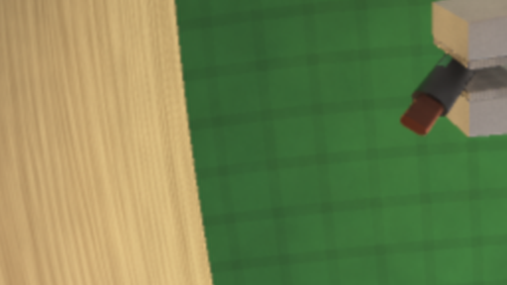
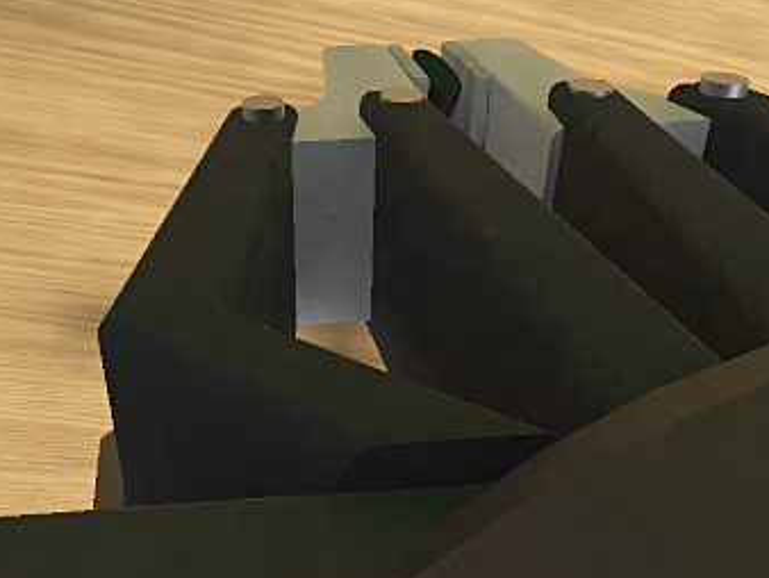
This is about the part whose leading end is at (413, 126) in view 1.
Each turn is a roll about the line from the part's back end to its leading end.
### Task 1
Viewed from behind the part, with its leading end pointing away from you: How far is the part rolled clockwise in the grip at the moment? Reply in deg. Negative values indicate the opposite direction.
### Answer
-30
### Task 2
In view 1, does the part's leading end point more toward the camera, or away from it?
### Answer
toward
